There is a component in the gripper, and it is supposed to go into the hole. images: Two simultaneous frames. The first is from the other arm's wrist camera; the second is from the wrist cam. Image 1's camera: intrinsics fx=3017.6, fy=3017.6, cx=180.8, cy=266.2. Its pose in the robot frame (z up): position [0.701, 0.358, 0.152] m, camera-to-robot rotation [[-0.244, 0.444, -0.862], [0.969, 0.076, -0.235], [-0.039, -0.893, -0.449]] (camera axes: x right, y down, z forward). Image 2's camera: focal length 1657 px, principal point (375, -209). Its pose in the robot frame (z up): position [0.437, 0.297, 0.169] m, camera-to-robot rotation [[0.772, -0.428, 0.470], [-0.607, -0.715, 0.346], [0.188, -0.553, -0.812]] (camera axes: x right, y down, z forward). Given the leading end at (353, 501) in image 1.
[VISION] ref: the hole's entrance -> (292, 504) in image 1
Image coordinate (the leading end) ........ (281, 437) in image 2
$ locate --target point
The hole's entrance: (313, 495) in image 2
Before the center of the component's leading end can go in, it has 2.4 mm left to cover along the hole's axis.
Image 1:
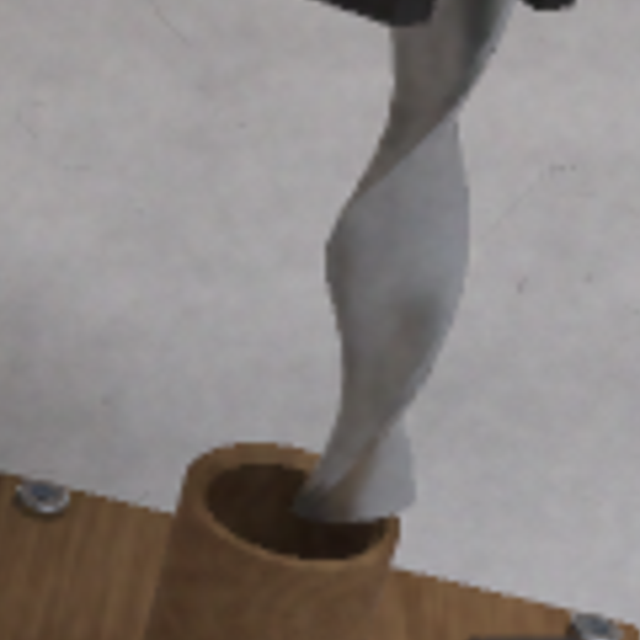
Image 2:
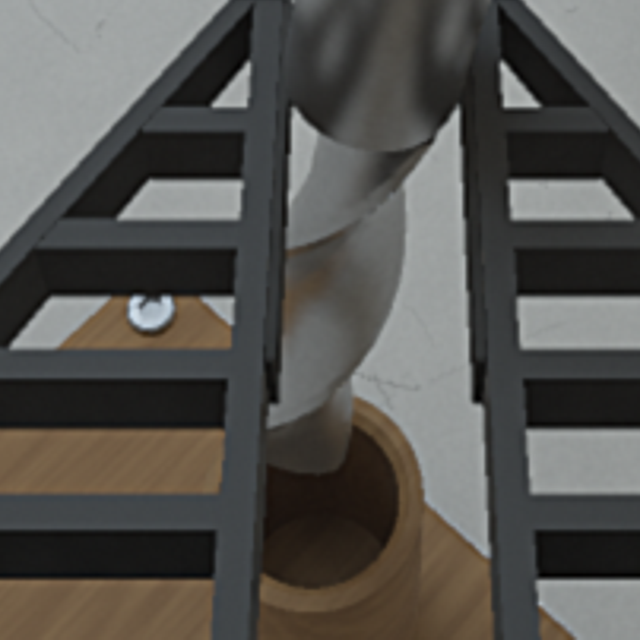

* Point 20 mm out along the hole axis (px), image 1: (346, 312)
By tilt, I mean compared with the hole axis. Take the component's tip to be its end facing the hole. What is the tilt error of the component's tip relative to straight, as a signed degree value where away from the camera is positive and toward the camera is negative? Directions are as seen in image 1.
+7°
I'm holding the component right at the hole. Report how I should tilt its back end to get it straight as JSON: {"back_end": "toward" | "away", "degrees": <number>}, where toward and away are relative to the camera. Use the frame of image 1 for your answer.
{"back_end": "away", "degrees": 7}
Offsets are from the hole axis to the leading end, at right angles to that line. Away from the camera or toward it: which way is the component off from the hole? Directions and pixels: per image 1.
toward
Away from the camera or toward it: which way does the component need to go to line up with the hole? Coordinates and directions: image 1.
away
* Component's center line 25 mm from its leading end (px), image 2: (314, 304)
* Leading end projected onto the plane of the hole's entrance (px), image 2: (282, 448)
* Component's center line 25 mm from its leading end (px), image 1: (394, 268)
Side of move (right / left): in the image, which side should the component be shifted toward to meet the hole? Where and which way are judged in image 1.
Left
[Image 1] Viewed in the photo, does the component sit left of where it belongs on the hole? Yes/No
No
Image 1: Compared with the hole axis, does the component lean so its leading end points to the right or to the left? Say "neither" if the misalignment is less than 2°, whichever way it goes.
Right
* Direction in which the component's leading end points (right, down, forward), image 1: [-0.11, 0.83, 0.55]
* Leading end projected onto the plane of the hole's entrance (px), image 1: (346, 524)
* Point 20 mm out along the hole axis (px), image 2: (307, 398)
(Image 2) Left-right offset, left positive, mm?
2 mm
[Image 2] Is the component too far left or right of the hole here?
left
